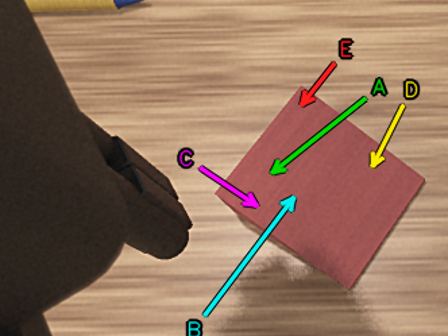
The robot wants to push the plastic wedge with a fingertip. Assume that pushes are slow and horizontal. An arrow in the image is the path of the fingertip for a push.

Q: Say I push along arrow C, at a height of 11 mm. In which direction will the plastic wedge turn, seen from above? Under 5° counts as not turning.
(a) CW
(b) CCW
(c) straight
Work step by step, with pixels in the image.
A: The push goes from (201, 168) to (256, 204).
In the image, it goes mostly right.
The center of mass is at (311, 179).
The push's line passes below the center of mass.
Pushing right, below the center of mass, turns it counterclockwise.
Answer: b
